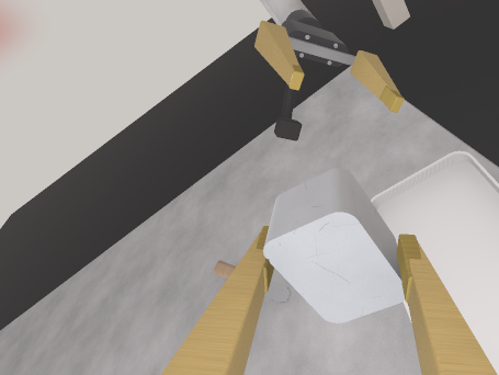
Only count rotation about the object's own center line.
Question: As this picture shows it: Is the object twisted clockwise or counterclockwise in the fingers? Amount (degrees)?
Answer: 32° counterclockwise
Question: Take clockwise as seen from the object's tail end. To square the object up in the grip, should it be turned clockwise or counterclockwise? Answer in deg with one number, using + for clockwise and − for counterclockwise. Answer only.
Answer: +32
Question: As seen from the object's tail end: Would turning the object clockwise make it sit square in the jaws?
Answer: yes
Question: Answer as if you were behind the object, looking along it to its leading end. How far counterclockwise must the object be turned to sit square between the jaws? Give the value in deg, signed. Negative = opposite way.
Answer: -32
